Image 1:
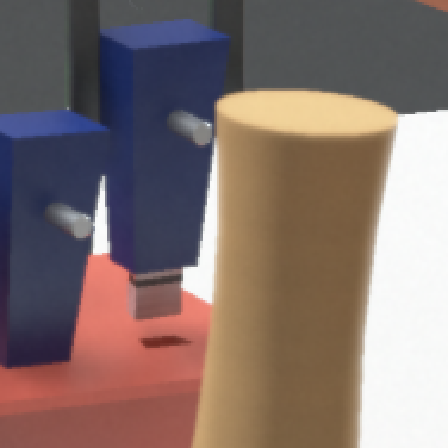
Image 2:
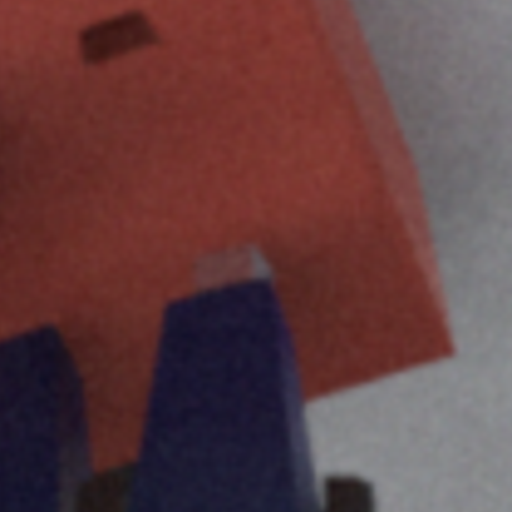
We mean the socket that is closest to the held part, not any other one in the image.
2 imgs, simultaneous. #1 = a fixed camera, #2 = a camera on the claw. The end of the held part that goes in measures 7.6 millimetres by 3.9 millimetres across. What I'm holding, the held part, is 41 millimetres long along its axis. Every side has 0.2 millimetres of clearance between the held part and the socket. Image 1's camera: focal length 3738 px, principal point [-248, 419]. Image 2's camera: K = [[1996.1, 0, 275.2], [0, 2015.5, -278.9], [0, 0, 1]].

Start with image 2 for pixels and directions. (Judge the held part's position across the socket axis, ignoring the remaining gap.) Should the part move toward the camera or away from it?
away

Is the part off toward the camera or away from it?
toward

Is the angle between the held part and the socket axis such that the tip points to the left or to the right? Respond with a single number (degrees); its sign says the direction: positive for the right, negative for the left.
3
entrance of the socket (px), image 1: [163, 341]
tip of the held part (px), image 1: [151, 314]
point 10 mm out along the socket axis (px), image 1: [168, 274]
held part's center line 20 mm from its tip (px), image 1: [156, 180]
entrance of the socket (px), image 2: [234, 294]
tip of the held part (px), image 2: [229, 264]
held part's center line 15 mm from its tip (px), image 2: [229, 376]
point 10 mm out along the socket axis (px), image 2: [240, 366]
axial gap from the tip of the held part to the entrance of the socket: 2.3 mm
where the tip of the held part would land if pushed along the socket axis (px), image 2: [228, 248]
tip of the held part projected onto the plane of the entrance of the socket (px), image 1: [150, 329]
